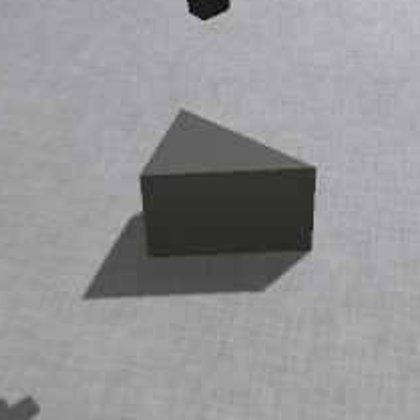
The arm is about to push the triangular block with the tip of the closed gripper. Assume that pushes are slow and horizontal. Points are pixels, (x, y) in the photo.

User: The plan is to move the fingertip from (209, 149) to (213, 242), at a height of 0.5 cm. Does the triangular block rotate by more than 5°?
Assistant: Yes.
